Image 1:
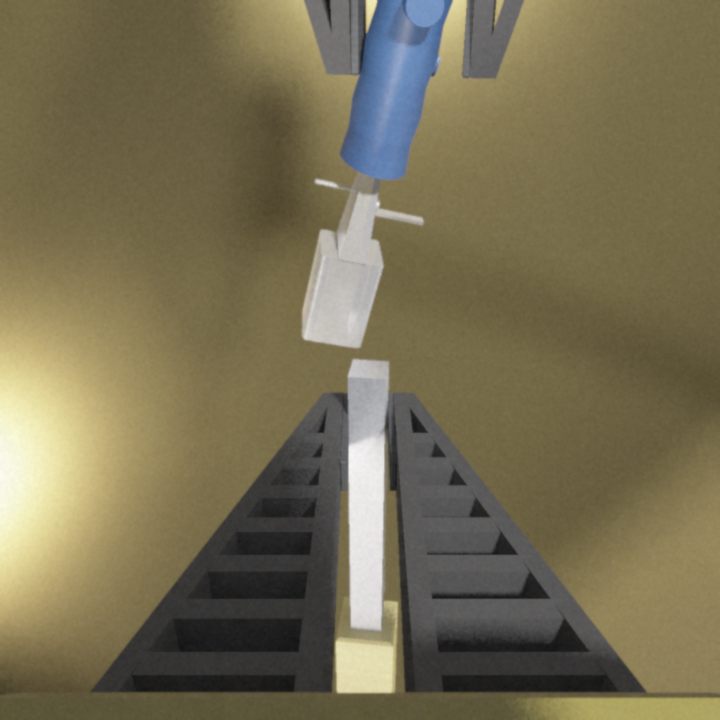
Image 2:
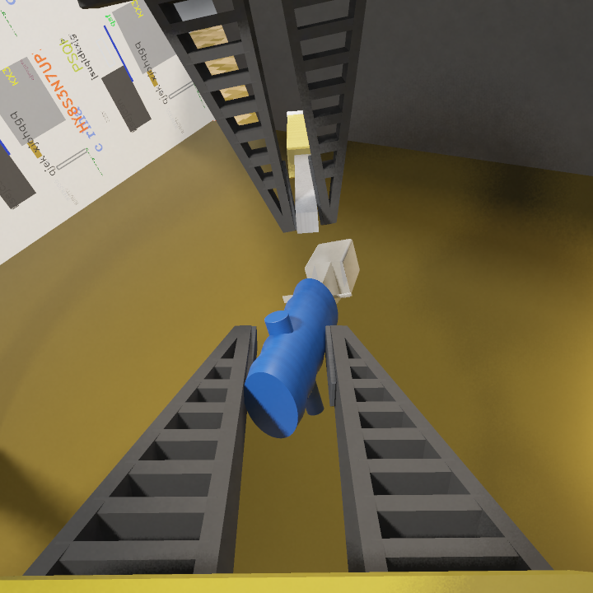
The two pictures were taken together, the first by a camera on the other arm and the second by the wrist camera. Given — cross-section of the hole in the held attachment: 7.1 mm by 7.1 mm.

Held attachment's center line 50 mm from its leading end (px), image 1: (398, 59)
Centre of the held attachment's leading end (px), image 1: (330, 329)
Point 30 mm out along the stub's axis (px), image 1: (369, 203)
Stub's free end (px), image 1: (368, 369)
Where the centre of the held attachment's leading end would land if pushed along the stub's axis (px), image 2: (338, 255)
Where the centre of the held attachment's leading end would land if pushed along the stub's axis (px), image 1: (330, 337)
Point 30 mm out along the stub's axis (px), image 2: (310, 267)
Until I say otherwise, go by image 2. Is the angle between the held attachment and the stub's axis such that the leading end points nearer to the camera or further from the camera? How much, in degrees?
Further, 4°
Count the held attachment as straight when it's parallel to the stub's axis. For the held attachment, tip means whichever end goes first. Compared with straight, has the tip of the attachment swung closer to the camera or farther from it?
farther
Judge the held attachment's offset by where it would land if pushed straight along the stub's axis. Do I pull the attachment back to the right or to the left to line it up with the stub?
left
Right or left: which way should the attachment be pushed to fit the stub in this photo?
It should be pushed to the left.
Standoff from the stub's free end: 2 mm
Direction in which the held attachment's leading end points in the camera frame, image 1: [-0.24, 0.81, 0.53]
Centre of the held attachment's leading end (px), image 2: (338, 257)
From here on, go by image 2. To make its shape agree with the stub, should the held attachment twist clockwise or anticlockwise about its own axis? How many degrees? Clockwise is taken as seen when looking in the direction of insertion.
Clockwise, 11°
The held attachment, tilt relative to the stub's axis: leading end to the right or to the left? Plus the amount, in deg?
Right, 14°
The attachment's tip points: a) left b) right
b
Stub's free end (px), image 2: (307, 222)
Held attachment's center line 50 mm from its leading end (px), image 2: (300, 340)
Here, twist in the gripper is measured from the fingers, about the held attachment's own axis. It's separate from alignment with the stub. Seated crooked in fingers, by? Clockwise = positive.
-16°
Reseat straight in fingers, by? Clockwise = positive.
+16°
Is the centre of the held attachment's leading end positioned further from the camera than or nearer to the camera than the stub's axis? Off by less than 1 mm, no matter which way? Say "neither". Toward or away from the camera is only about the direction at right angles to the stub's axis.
Further
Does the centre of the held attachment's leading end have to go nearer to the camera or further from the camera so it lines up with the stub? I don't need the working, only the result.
Nearer
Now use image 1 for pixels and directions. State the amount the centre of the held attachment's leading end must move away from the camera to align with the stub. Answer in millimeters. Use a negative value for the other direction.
-13
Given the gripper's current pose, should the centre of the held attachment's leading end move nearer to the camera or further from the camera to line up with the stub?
Nearer
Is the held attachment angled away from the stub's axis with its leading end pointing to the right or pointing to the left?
Left
